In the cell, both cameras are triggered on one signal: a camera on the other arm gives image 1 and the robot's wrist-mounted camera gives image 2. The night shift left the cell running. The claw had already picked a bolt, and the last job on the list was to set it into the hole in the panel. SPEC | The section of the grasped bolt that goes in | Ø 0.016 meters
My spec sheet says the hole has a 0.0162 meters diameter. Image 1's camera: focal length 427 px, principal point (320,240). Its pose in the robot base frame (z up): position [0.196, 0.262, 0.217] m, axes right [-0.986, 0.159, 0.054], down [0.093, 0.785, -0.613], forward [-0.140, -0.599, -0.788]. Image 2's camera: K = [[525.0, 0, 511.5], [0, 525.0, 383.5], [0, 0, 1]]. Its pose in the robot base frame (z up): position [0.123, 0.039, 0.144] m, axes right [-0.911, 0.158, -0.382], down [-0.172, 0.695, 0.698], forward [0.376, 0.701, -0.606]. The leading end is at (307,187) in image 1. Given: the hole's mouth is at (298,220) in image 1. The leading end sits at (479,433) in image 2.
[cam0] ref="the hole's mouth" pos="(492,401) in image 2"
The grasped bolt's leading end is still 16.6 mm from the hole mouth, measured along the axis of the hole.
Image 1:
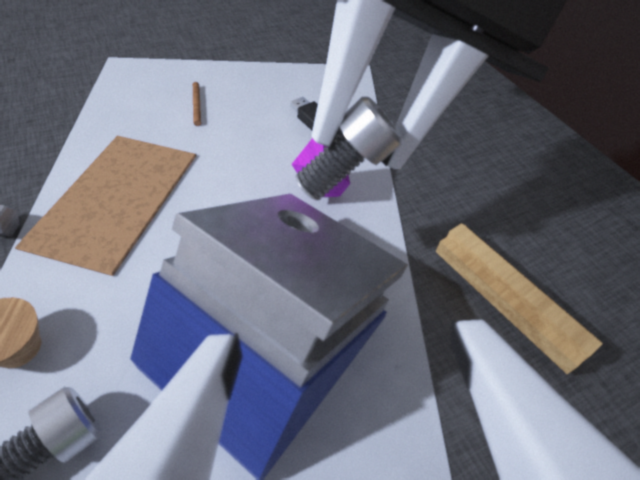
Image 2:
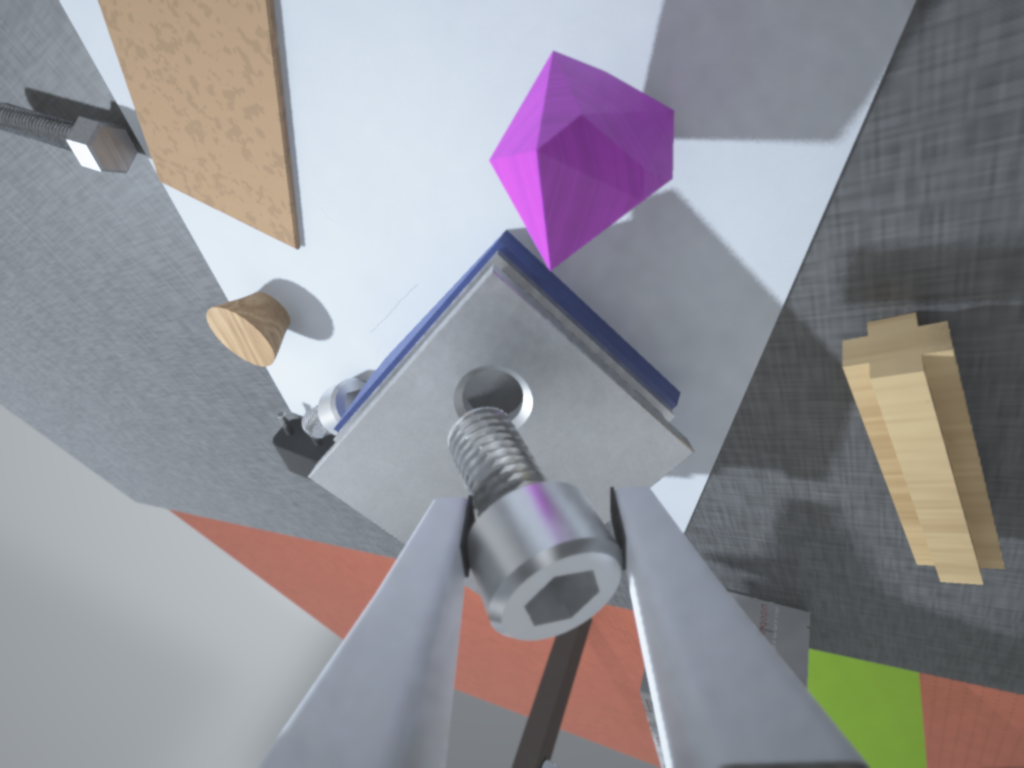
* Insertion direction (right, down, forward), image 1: [-0.37, 0.84, 0.39]
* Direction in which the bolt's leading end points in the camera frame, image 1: [-0.71, 0.58, 0.39]
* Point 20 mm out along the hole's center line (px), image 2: (487,440)
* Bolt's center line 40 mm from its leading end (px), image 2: (551,575)
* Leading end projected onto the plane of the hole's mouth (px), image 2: (485,402)
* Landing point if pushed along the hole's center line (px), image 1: (294,219)

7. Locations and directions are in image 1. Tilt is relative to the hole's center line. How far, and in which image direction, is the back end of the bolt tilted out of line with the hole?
25° to the right

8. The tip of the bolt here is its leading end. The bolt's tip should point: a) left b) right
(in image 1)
b

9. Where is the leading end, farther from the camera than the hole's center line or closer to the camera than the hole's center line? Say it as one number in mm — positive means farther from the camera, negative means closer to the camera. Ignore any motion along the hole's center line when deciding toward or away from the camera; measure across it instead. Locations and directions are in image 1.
-0.8

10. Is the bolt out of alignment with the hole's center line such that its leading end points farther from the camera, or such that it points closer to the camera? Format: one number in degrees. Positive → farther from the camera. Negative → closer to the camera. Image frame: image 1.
4

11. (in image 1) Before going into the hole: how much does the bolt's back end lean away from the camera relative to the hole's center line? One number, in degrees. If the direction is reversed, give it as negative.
-4

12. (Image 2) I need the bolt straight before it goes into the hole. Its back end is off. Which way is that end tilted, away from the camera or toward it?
Away from the camera.

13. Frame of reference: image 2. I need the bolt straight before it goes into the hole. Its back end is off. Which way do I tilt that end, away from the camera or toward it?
Toward the camera.
